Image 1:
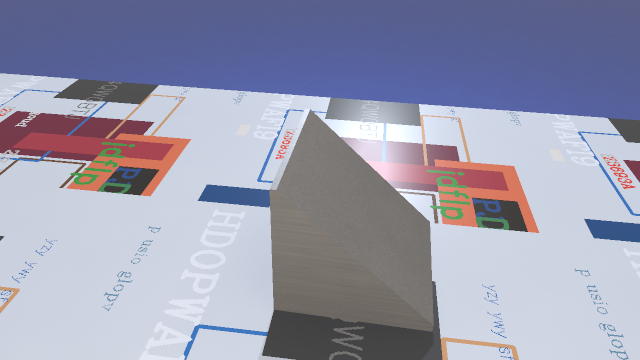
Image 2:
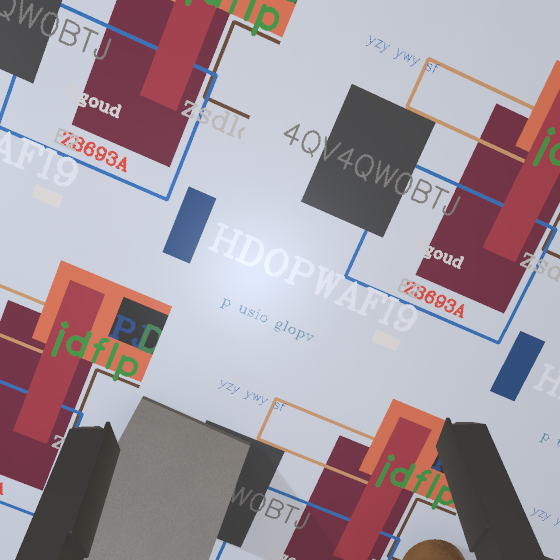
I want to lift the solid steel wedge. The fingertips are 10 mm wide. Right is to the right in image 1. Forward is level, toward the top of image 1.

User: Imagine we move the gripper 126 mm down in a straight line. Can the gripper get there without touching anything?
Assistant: No
